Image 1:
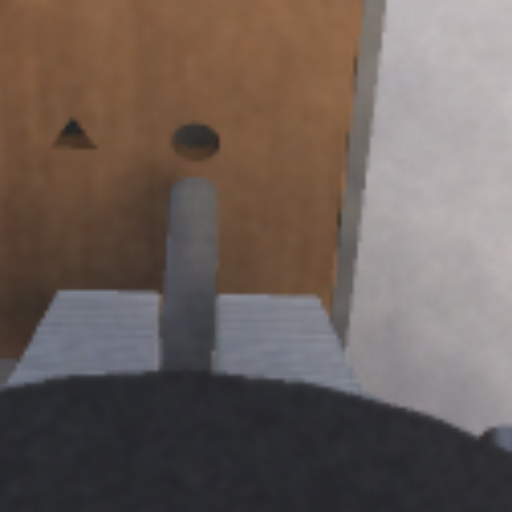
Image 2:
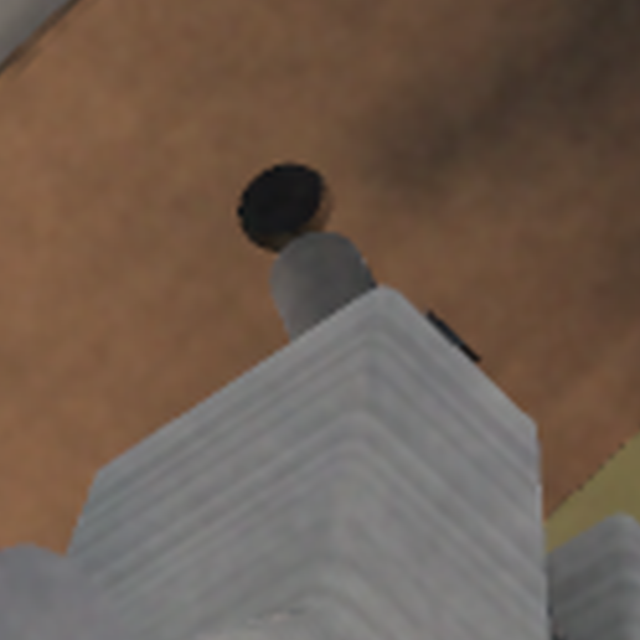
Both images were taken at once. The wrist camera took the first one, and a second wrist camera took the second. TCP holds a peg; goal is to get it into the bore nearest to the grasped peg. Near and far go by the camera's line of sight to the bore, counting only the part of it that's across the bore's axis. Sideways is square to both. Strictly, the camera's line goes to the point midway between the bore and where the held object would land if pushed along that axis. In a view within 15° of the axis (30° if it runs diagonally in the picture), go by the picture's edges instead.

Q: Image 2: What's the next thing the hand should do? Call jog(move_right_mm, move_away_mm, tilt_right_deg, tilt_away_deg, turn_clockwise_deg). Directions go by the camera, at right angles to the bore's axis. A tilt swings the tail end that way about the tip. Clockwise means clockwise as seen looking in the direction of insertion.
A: jog(0.0, 0.1, 0, 0, 0)
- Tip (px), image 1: (193,195)
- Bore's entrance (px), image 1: (195,142)
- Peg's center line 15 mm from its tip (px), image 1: (189,319)
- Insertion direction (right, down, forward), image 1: [0.02, -0.59, 0.81]
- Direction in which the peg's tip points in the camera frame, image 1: [0.01, -0.59, 0.81]
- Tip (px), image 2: (317,276)
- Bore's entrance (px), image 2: (285,208)
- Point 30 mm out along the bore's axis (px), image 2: (466,589)
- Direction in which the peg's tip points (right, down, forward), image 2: [-0.26, -0.23, 0.94]
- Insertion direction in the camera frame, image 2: [-0.27, -0.24, 0.93]
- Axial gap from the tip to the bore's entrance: 7.3 mm
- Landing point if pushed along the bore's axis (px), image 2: (284,206)
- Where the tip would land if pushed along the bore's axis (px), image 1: (196,142)
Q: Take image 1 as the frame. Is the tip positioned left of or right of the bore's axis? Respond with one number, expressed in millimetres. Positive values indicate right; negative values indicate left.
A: +0.1
